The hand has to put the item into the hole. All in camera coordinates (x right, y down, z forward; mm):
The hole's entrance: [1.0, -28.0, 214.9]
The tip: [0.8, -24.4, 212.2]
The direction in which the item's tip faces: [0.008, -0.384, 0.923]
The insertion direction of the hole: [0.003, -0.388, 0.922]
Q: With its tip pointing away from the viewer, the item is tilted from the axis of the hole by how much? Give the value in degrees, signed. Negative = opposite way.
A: 0
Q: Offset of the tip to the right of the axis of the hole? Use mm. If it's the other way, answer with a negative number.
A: -0.2
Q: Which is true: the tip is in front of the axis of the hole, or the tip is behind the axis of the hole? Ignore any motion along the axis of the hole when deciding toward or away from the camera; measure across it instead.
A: Behind
